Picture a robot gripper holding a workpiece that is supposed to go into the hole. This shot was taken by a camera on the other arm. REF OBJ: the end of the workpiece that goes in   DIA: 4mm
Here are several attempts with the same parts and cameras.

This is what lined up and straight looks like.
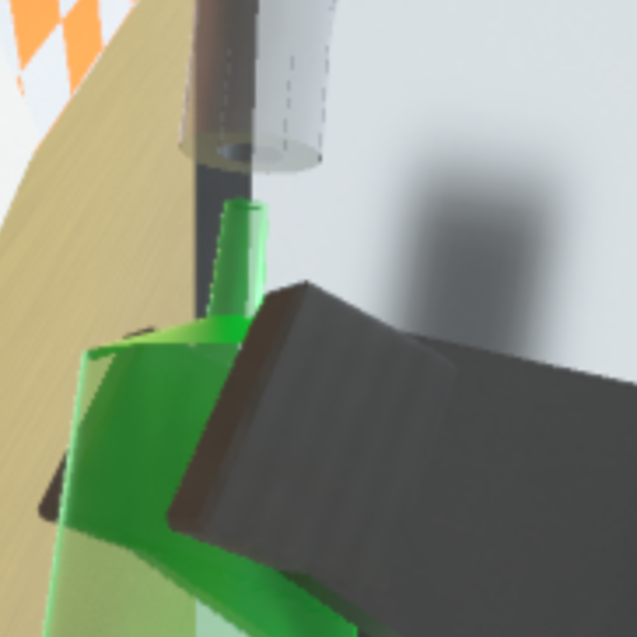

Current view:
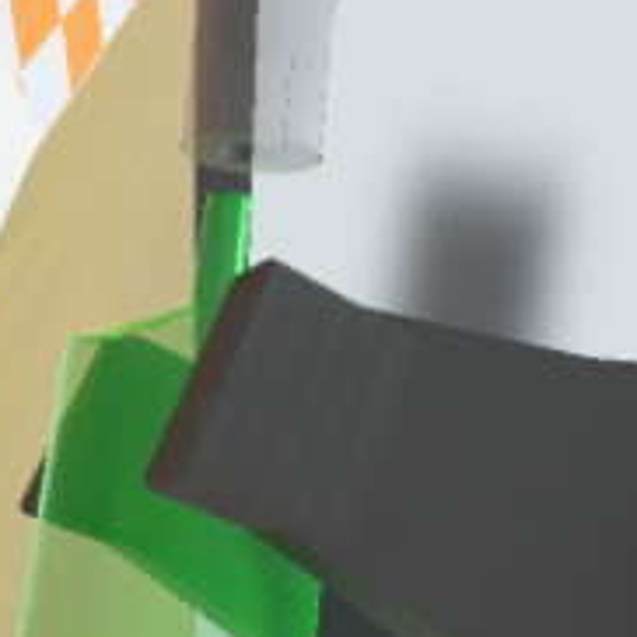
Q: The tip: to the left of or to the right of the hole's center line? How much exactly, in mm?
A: left, 1.3 mm

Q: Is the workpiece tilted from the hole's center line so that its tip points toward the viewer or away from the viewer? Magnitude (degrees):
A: toward, 6°
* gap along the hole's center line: 2.7 mm

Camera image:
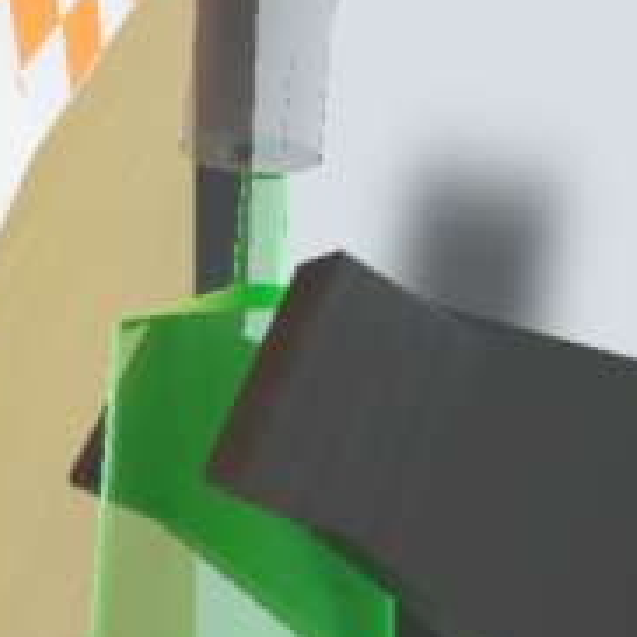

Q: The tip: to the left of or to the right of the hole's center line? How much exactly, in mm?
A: right, 1.2 mm

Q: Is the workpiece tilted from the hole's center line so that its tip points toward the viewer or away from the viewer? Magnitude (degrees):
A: toward, 2°
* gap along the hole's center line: 1.4 mm

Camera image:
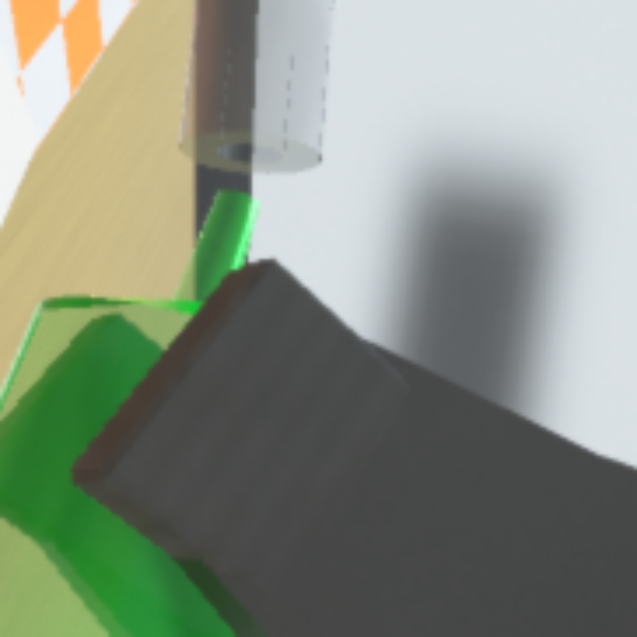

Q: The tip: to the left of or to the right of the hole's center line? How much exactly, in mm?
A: left, 0.6 mm

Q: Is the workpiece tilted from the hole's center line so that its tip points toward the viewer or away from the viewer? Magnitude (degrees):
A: away, 6°
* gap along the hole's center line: 4.0 mm
